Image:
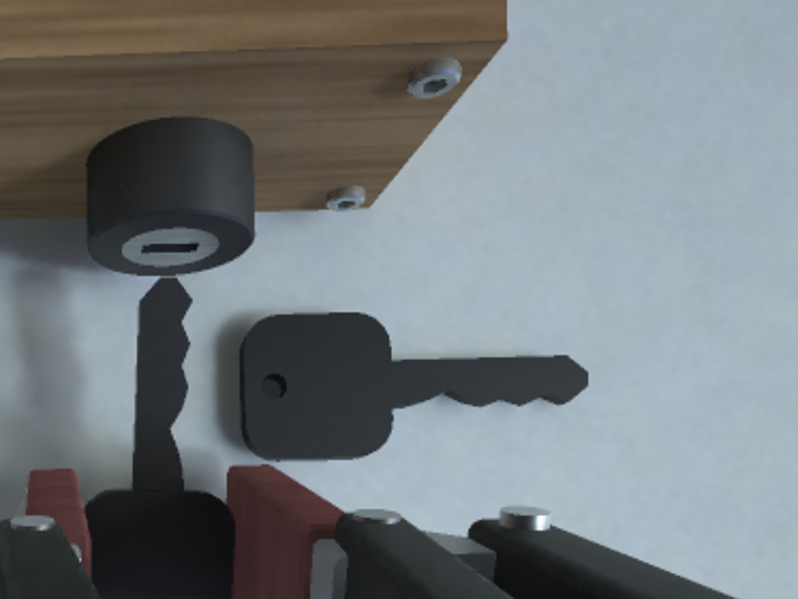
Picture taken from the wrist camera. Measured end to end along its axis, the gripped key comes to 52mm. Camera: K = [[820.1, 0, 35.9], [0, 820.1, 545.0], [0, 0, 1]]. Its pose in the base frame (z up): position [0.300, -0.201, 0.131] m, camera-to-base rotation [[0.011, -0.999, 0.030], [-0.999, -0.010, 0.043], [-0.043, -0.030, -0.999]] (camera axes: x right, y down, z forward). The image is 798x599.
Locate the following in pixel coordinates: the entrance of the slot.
(169, 247)
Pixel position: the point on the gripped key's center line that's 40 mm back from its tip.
(155, 560)
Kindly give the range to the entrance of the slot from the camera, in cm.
12.3 cm
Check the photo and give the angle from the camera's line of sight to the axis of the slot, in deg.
69°
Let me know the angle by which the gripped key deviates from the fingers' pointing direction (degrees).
85°
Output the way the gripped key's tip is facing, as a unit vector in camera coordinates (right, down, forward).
[0.02, -0.98, -0.18]
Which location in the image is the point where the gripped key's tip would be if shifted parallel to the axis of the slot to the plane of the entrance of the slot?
(166, 249)
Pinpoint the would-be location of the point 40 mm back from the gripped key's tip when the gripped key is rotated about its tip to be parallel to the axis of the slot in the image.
(171, 565)
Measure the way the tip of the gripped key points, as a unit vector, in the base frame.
[0.98, -0.01, 0.21]
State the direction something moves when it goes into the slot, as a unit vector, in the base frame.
[1.00, 0.02, 0.00]
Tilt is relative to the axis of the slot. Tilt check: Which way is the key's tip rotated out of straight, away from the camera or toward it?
The tip is rotated 12° toward the camera.
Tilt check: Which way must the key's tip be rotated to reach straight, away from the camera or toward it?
The tip must be rotated 12° away from the camera.
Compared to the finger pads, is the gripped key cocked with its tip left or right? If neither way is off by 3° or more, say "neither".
neither
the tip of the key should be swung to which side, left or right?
left
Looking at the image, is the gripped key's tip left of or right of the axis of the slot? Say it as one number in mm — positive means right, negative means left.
0
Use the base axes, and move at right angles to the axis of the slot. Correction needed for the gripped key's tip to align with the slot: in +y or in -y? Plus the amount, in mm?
0 mm
